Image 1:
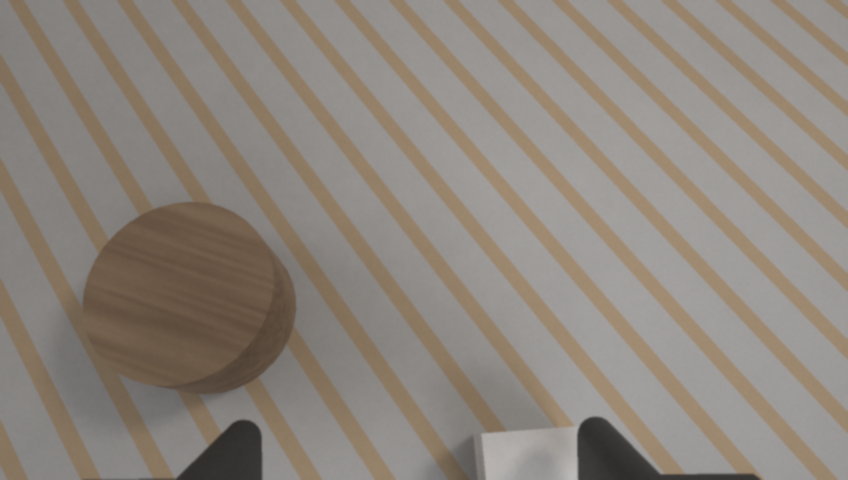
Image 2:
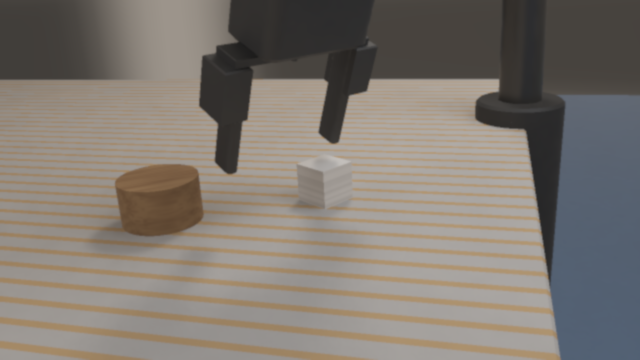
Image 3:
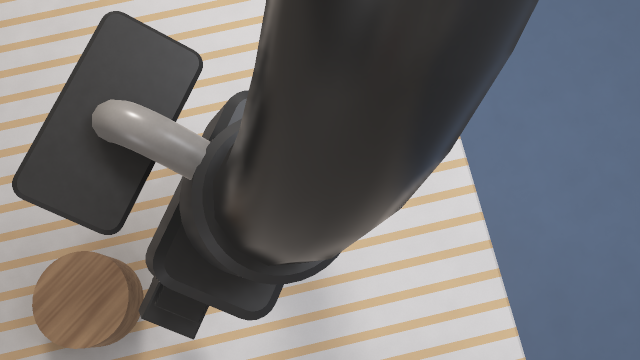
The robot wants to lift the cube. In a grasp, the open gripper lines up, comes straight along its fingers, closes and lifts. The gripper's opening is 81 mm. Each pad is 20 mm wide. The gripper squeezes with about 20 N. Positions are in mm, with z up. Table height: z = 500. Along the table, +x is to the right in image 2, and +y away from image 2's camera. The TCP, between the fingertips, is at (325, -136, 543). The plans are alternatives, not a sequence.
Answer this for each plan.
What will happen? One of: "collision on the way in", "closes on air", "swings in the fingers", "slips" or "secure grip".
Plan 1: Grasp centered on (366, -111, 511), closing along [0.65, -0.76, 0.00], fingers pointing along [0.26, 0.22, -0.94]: secure grip
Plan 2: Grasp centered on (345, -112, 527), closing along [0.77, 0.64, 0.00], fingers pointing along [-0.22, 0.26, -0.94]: secure grip
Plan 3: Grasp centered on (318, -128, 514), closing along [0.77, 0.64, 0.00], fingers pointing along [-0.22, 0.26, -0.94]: collision on the way in
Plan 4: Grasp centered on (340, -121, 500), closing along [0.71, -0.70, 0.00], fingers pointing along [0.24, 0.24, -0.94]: collision on the way in
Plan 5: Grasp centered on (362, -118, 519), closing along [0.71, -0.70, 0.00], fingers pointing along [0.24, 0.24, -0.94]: secure grip
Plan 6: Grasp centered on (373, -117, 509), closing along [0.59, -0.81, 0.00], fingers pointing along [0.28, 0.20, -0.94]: secure grip
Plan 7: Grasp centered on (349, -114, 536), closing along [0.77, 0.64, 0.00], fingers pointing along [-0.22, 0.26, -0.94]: closes on air
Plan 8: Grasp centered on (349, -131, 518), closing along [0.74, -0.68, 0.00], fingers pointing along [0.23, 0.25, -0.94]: secure grip
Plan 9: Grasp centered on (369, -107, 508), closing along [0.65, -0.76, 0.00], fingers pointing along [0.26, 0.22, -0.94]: secure grip
